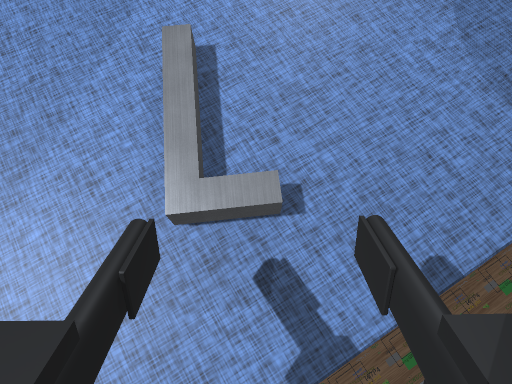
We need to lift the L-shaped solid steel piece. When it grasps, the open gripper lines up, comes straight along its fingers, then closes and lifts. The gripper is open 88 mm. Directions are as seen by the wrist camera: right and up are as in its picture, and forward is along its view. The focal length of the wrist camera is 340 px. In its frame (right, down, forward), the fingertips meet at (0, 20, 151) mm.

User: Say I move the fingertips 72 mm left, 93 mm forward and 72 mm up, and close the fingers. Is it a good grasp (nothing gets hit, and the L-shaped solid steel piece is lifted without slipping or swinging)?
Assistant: Yes.

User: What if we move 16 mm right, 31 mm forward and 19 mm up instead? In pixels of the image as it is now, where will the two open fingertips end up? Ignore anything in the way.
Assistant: (205, 195) and (369, 192)

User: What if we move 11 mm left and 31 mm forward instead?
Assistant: (153, 230) and (318, 228)

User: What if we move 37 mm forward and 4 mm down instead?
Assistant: (177, 237) and (336, 235)

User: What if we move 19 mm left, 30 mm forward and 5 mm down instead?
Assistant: (137, 241) and (303, 238)
